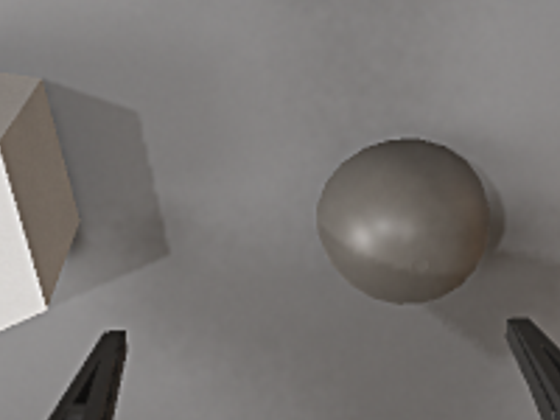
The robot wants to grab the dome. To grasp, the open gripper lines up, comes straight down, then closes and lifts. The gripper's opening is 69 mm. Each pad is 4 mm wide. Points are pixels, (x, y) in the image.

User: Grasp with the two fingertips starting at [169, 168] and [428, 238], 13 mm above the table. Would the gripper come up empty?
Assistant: Yes.
